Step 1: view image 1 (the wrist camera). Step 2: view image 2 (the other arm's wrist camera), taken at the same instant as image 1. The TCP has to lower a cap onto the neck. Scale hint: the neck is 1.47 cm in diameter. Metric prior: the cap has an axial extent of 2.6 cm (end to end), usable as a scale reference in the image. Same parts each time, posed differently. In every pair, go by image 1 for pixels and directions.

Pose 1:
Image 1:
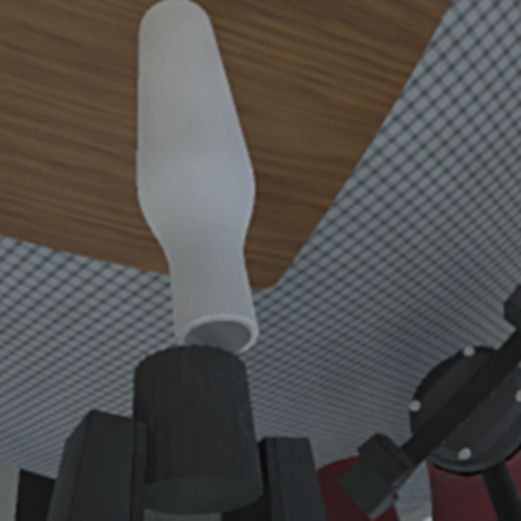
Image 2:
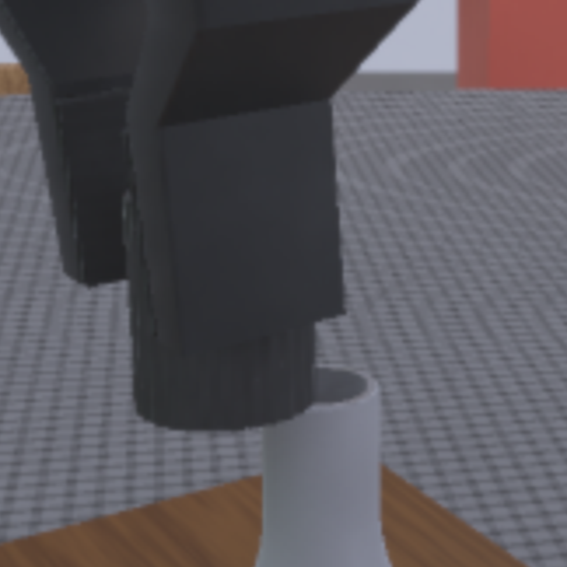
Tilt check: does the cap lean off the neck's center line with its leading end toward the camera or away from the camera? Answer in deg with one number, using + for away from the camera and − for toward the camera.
+2

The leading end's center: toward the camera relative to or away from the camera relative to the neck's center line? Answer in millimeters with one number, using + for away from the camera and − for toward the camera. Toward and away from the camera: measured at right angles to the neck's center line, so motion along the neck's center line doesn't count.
+10.7
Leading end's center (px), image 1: [190, 375]

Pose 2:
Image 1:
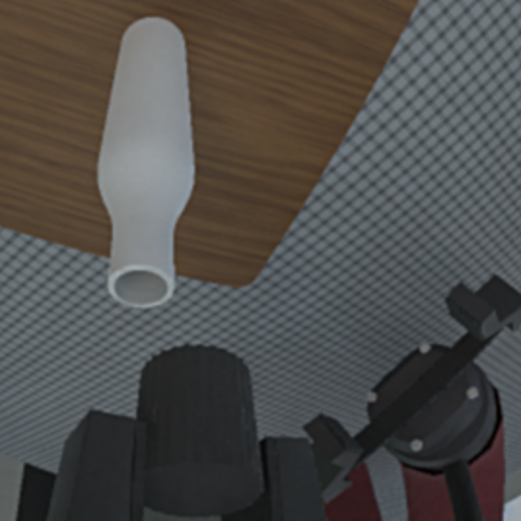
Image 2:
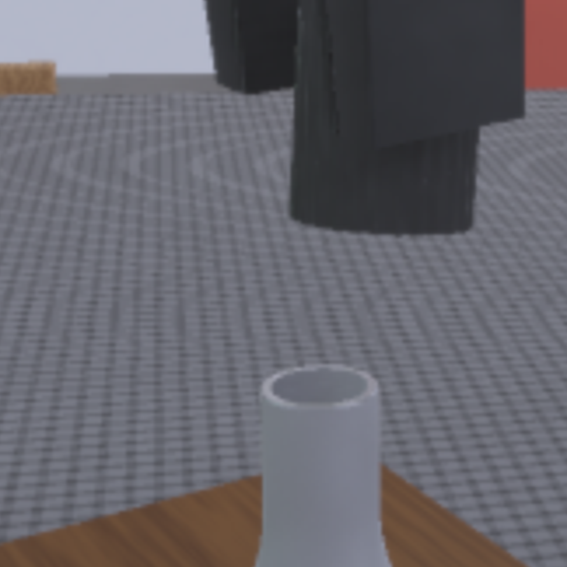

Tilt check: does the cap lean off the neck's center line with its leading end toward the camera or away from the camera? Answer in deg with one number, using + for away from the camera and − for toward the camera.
+8

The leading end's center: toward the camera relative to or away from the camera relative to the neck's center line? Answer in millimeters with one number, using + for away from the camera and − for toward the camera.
+1.0
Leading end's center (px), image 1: [195, 379]

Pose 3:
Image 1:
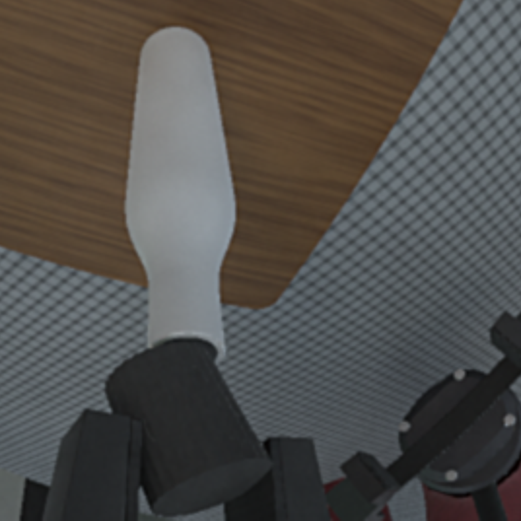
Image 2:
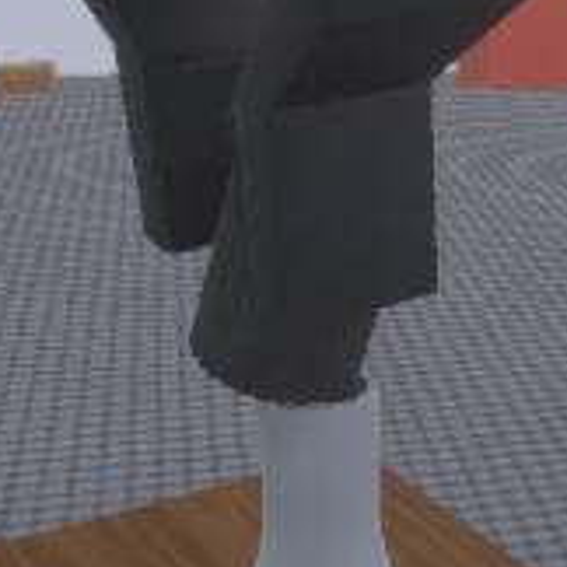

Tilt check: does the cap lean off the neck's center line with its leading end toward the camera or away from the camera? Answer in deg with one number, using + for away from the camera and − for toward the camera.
0

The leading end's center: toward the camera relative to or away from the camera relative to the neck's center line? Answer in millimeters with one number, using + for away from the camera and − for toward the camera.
+2.1
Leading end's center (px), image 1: [158, 376]

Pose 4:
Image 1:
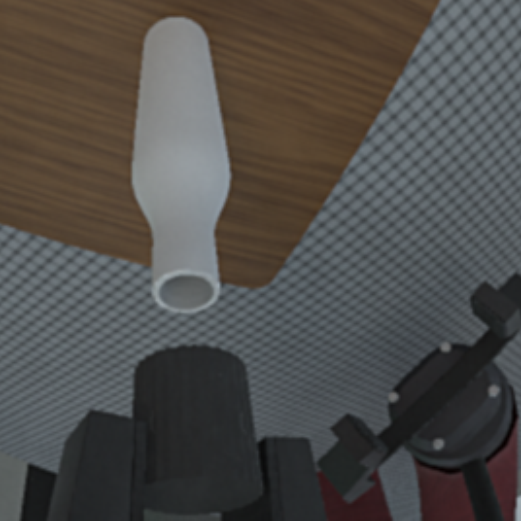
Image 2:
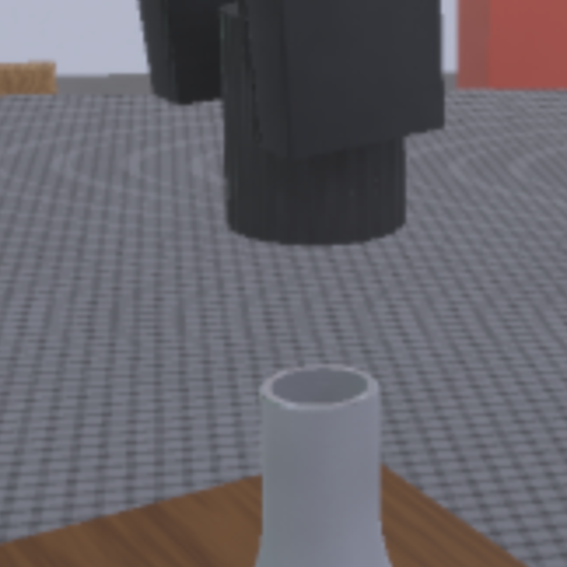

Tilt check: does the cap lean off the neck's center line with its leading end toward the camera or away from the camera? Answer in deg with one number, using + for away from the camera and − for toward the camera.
0

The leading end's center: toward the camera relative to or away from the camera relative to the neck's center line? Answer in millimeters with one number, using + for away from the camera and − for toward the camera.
0.0
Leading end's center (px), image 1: [190, 375]

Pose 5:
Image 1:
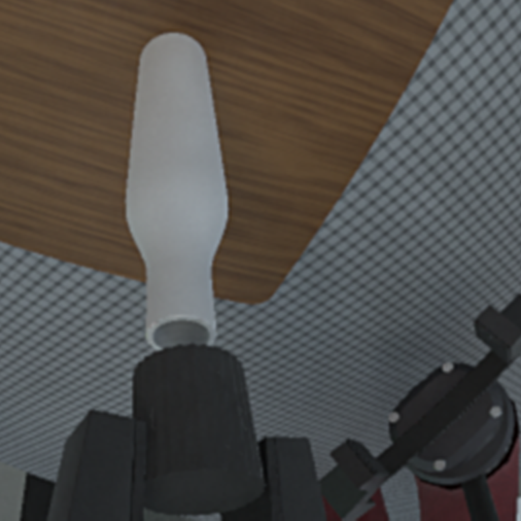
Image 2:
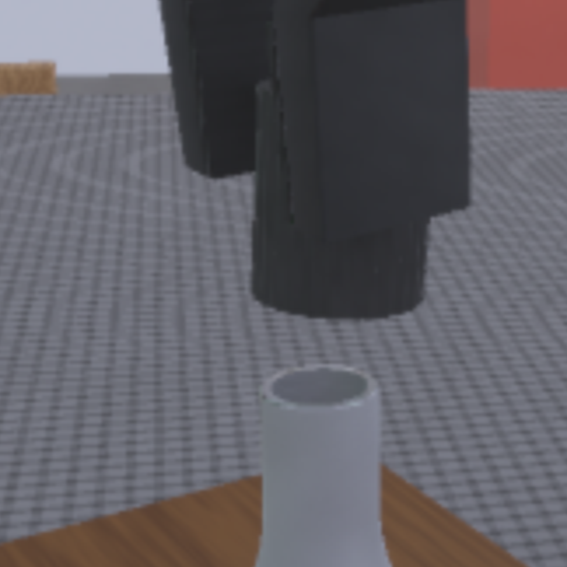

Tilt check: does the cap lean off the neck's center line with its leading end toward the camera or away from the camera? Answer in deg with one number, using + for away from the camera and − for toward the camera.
+4

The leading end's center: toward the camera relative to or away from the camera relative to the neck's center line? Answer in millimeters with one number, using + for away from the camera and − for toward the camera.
-2.5
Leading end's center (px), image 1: [188, 376]

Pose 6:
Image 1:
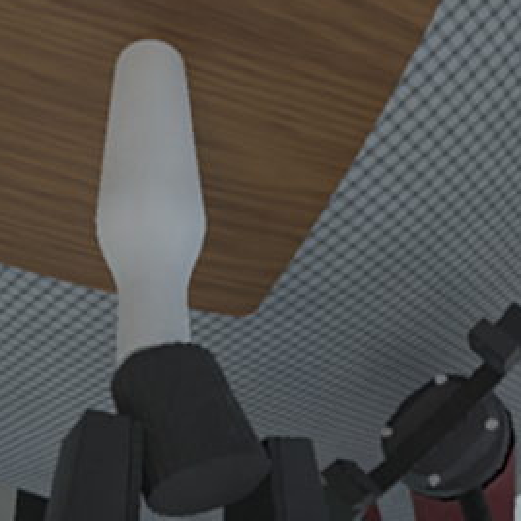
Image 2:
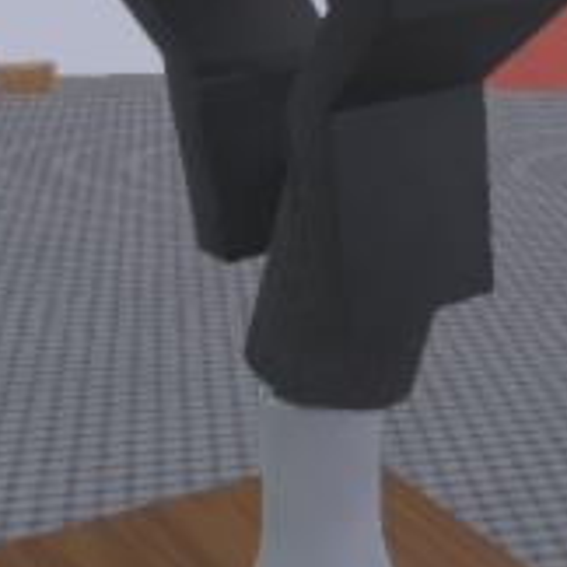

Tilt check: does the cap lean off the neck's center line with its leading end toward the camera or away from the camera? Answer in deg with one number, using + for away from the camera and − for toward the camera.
+6

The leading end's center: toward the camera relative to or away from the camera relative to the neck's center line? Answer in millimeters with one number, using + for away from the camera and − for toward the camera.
+0.3
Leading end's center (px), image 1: [164, 378]
